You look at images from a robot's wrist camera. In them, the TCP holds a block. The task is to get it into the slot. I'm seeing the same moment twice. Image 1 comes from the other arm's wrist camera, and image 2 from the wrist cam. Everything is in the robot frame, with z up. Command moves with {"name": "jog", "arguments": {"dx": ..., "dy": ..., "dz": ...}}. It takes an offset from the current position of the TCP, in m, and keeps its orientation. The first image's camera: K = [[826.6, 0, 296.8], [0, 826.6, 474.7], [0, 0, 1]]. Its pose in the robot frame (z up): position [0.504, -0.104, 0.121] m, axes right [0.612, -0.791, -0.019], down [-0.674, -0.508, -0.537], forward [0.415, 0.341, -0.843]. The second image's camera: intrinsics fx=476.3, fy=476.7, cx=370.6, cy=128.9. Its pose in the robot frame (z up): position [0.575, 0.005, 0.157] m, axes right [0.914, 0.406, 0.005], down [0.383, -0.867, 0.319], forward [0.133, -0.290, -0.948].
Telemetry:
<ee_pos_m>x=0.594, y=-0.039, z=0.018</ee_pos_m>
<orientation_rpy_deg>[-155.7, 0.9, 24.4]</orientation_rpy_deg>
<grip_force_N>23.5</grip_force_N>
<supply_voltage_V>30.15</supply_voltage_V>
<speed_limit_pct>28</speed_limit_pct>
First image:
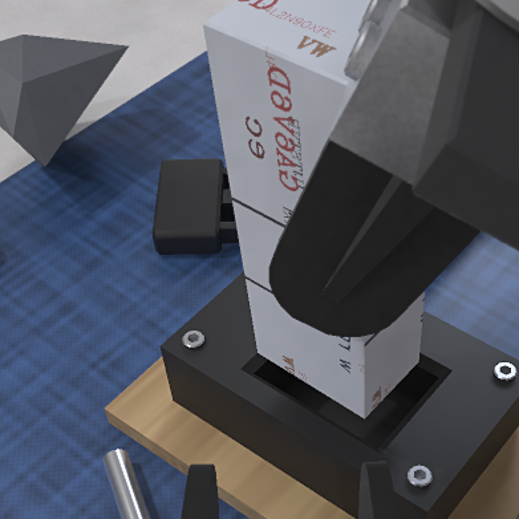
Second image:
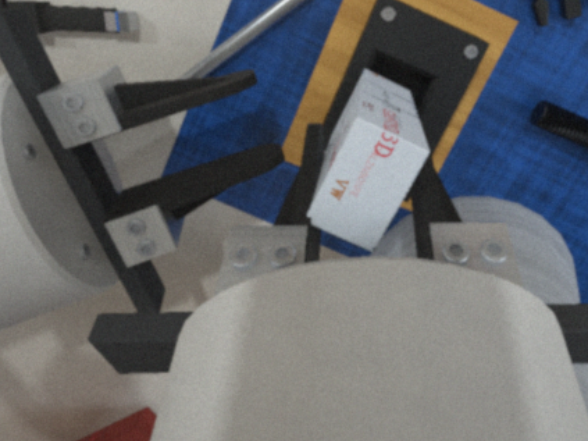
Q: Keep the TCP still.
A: {"name": "jog", "arguments": {"dx": 0.000, "dy": 0.000, "dz": 0.000}}

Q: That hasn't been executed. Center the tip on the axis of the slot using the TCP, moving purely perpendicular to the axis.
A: {"name": "jog", "arguments": {"dx": 0.006, "dy": 0.002, "dz": 0.000}}
